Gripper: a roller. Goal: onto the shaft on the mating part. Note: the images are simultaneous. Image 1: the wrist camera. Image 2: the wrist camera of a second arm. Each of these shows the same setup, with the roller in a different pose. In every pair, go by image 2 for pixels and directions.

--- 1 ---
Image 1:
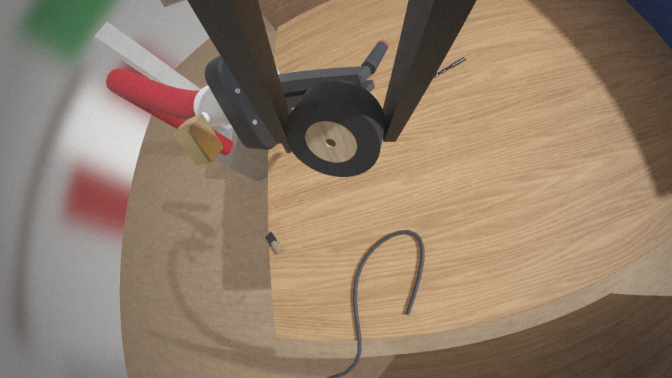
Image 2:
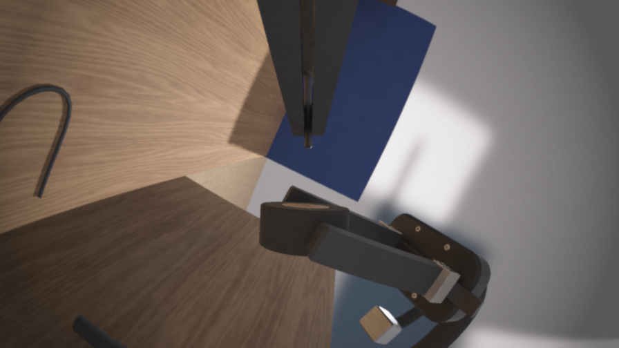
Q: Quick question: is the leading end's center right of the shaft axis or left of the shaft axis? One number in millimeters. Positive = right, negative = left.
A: -2

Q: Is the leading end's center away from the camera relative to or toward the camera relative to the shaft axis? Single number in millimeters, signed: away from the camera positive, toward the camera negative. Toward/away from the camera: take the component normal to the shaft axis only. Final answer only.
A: 1

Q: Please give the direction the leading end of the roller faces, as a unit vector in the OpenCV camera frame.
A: [0.06, -1.00, 0.05]

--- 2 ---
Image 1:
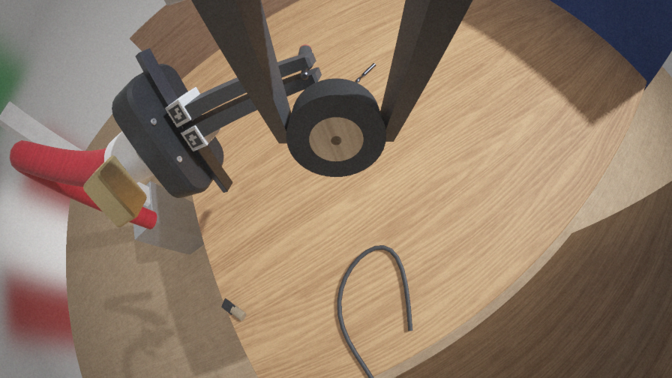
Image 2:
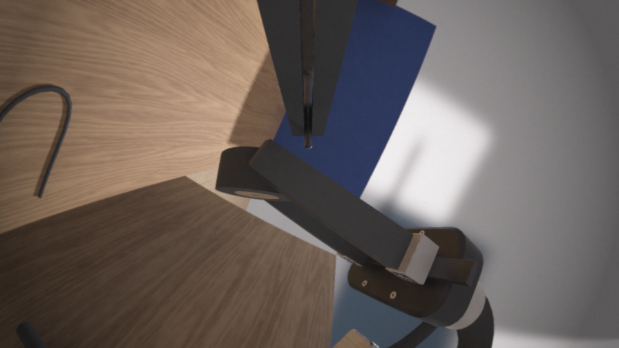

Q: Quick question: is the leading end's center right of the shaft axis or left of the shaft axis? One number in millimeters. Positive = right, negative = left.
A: -26

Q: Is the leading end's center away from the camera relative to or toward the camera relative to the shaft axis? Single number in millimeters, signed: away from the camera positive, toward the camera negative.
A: 10

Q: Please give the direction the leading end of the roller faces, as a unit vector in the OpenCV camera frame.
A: [0.09, -0.97, 0.22]

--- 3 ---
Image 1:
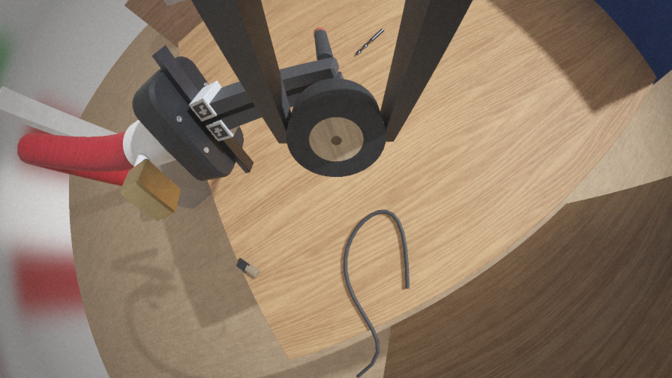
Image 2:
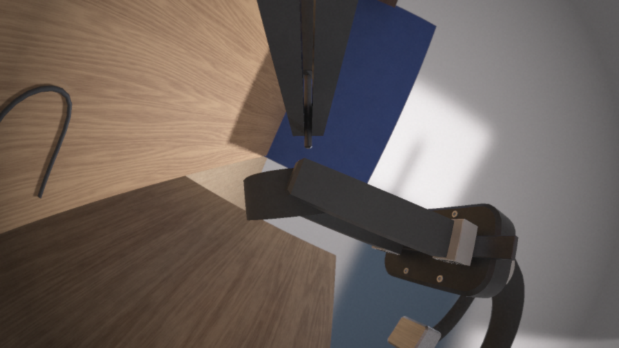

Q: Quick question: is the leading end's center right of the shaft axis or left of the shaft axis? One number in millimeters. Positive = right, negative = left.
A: -10

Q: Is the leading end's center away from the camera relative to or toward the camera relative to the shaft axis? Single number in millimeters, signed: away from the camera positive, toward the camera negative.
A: -2

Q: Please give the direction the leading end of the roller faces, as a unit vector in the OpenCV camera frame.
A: [-0.11, -0.98, 0.15]

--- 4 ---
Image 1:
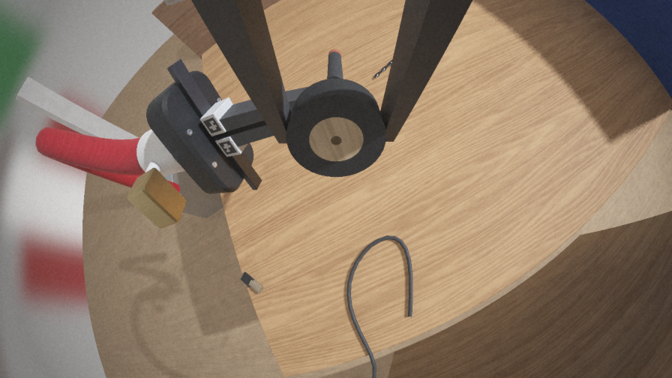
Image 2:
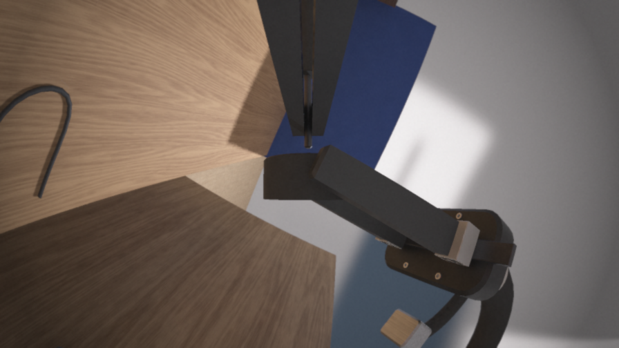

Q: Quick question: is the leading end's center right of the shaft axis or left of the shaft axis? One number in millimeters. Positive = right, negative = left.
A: 0

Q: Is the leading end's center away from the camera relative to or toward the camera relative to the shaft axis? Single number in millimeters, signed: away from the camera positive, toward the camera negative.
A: 0

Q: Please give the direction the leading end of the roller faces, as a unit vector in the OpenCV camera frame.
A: [0.00, -1.00, 0.09]

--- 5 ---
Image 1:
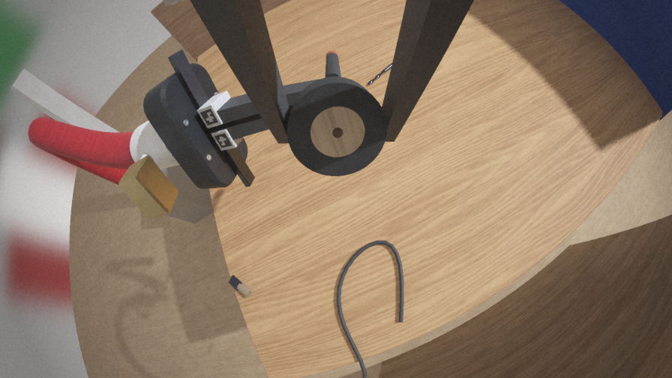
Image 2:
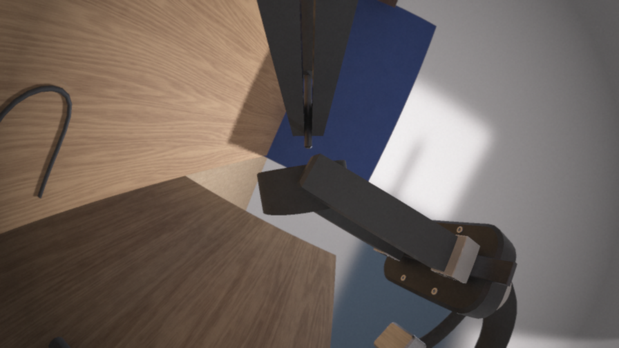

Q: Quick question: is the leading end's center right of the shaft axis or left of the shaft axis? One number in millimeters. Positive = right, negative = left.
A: -4

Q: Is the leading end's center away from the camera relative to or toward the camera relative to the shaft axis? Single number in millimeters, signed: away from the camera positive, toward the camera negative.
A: -1

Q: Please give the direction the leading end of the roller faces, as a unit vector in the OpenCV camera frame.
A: [-0.15, -0.99, -0.02]
